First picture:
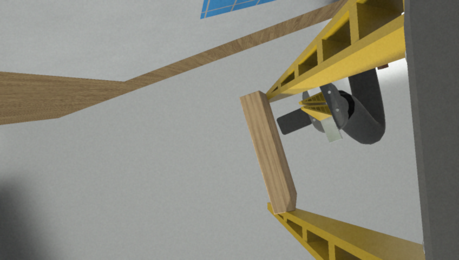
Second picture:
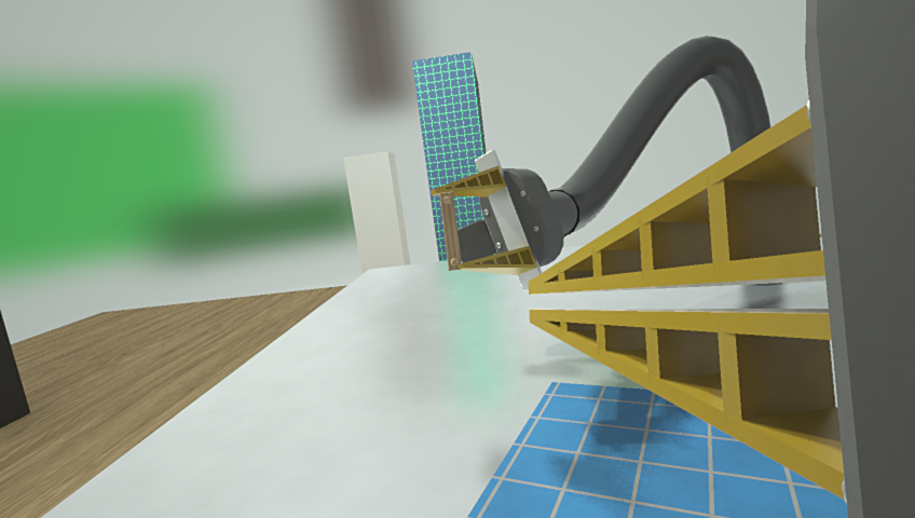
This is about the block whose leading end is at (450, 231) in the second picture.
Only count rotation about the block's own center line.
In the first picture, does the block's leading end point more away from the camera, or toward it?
Away

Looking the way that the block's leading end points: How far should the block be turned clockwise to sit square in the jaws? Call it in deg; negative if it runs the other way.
+13
